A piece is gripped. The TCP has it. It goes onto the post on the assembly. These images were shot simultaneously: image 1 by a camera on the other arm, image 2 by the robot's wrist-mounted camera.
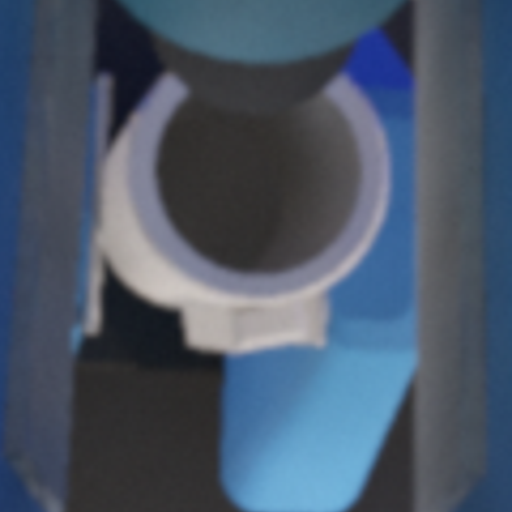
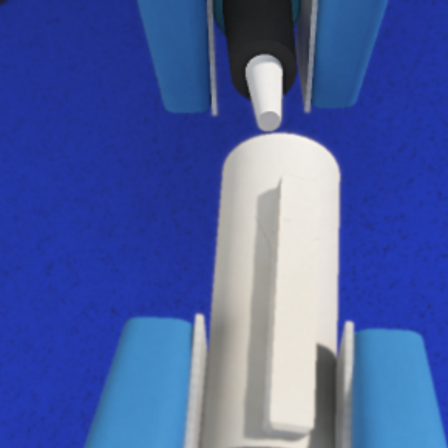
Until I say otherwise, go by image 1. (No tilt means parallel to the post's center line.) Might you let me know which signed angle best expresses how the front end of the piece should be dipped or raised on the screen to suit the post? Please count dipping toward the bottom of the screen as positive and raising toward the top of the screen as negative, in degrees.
-8.7°
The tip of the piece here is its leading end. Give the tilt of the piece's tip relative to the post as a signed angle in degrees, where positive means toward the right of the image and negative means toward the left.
+6.0°
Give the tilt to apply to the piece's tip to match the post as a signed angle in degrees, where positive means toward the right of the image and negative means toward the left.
-6.0°
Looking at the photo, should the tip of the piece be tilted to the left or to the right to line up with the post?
To the left.
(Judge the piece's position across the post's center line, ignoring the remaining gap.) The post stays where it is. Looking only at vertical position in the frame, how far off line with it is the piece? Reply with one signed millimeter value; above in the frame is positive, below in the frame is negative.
-1.9 mm
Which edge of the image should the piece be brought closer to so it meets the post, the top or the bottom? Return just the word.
top
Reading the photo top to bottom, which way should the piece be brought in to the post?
Toward the top
